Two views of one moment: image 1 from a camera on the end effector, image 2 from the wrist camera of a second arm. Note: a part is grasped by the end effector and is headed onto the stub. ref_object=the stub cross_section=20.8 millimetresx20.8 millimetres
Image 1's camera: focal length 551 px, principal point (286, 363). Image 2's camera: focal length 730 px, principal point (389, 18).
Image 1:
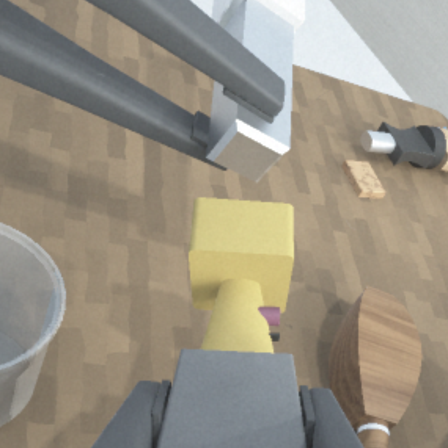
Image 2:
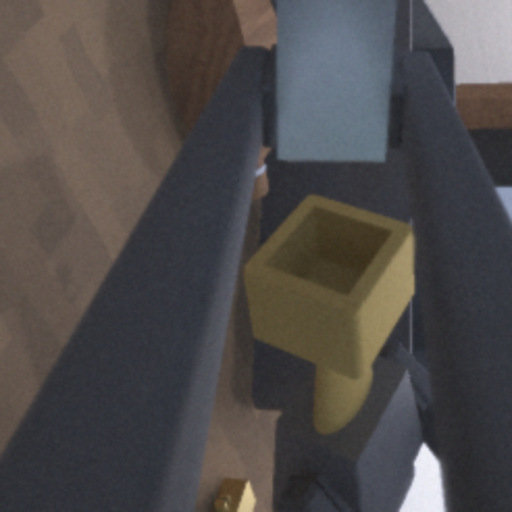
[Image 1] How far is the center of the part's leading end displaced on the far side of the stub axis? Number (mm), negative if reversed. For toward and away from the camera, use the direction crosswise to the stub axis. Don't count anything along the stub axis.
-0.1
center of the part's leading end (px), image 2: (330, 247)
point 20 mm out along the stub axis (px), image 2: (330, 210)
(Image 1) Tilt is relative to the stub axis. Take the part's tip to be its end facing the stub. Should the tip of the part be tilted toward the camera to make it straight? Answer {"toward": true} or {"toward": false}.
{"toward": true}
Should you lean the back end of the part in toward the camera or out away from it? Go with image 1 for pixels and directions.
away
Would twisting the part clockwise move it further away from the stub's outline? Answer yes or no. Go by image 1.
No
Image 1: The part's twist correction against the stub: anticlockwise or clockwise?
The twist correction is clockwise.
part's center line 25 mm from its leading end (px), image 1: (239, 298)
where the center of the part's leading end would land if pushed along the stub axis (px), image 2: (333, 135)
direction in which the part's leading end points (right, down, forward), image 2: [-0.04, -0.90, -0.43]
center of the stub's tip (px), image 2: (332, 136)
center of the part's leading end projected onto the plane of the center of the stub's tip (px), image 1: (248, 157)
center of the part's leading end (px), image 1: (242, 233)
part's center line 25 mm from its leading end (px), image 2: (337, 326)
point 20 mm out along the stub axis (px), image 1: (243, 205)
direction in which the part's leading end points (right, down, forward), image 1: [0.00, -0.88, 0.48]
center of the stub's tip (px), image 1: (247, 157)
